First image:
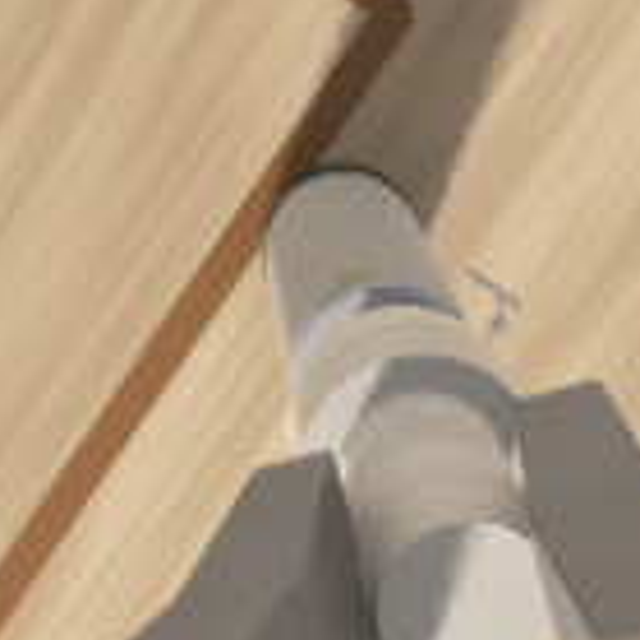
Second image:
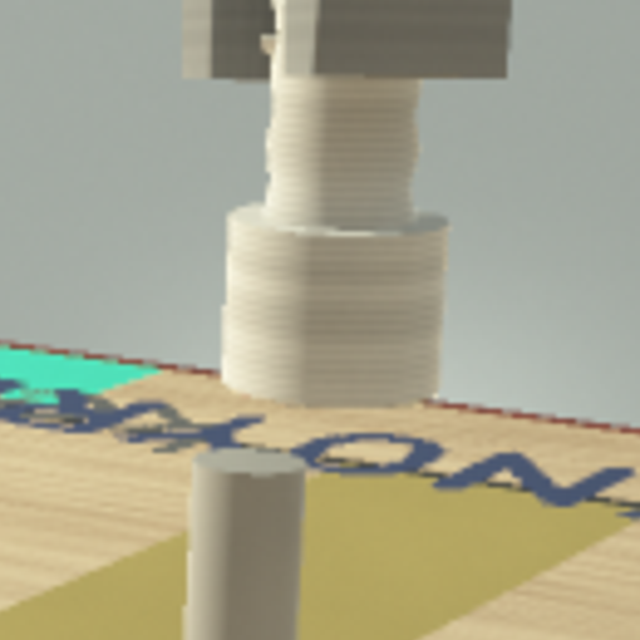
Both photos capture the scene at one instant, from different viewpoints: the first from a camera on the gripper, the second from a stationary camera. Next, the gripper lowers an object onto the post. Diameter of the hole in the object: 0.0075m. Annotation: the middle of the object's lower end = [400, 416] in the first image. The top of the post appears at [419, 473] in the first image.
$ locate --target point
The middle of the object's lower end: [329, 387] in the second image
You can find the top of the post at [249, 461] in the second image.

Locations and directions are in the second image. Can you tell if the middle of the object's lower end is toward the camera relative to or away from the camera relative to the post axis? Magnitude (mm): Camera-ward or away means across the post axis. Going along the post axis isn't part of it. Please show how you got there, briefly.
The second image: leading end at [329, 387], post at [249, 461]
The first image: leading end at [400, 416], post at [419, 473]
Let g be the gap along the axis, d the offset away from the second image's camera, and s the offset to the right in the second image
s ≈ 4.7 mm
In the second image it looks 4.8 mm out along the axis: 0.97 g + 0.22 d = 4.8
In the first image it looks 0.1 mm across the axis (right is positive): -0.88 d + 0.48 s = 0.1
Solving: g = 4.4 mm, d = 2.4 mm
=> away, 2.4 mm

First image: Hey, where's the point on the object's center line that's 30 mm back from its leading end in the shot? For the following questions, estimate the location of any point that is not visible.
[466, 602]

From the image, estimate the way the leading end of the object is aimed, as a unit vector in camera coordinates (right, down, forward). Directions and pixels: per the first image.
[-0.15, -0.35, 0.93]

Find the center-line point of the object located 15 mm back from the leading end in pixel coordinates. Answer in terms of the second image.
[342, 150]

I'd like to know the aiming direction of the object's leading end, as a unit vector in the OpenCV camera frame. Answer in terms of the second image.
[0.00, 0.98, 0.22]

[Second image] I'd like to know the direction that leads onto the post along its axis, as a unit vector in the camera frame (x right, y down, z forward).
[0.00, 0.98, 0.22]

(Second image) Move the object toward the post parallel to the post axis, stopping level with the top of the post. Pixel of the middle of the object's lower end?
[325, 456]

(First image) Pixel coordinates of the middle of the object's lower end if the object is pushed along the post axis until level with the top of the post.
[393, 395]

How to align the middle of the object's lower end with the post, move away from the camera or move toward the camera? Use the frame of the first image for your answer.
away

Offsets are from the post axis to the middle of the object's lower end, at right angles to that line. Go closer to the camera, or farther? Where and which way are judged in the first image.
Farther.
